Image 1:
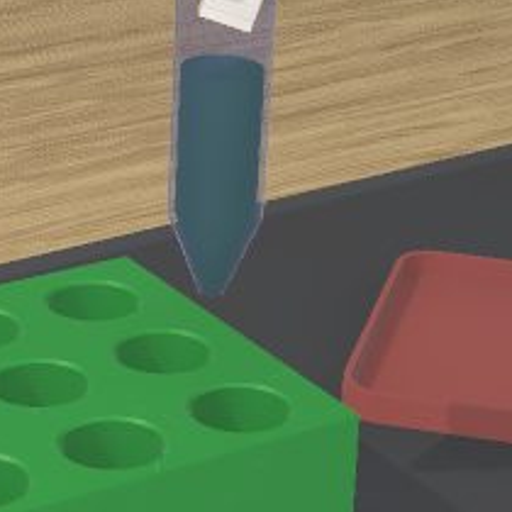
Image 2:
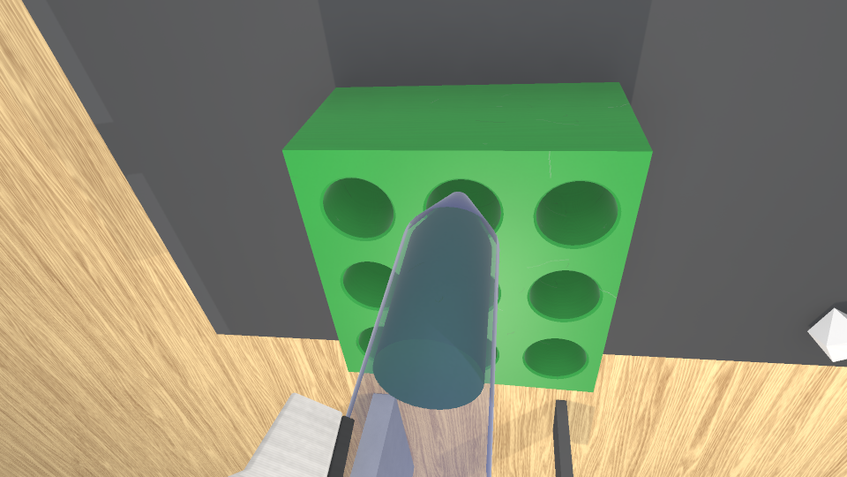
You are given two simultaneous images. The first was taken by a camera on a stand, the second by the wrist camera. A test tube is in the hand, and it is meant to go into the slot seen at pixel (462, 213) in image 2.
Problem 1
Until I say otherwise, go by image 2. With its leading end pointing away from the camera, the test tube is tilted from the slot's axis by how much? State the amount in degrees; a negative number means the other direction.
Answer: 1
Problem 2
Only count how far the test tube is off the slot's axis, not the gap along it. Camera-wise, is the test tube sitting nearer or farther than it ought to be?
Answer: nearer
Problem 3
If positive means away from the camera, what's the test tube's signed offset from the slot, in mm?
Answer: -15 mm
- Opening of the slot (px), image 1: x=163, y=350
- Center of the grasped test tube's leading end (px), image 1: x=211, y=292
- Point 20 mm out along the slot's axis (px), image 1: x=164, y=287
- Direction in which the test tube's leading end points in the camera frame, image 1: [-0.05, 0.90, 0.44]
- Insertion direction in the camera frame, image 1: [-0.03, 0.90, 0.44]
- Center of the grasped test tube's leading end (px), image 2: x=458, y=200
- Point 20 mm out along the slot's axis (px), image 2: x=457, y=247
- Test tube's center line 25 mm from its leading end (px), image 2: x=450, y=248
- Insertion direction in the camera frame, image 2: [0.15, -0.61, 0.78]
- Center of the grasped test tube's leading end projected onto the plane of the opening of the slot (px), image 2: x=463, y=176
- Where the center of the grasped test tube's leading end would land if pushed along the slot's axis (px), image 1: x=209, y=339
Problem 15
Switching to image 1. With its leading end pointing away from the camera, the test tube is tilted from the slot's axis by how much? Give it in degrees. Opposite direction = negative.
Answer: 0
